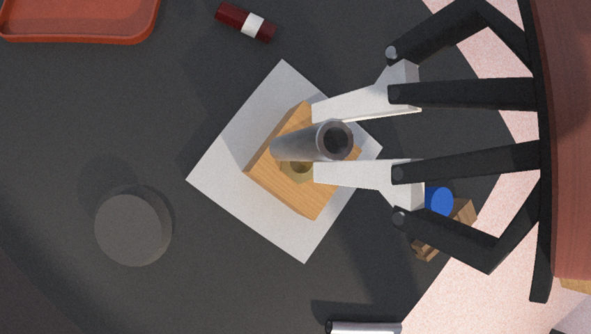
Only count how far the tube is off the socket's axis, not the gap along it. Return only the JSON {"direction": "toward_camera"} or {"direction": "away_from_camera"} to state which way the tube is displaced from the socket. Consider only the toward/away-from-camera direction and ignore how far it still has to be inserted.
{"direction": "toward_camera"}
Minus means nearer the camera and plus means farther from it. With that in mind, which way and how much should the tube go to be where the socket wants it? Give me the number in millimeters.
+17.3 mm
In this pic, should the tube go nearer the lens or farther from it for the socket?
Farther
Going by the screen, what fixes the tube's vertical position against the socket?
Bring it lower
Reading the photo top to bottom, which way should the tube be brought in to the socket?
Toward the bottom
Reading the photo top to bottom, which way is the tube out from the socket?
Toward the top
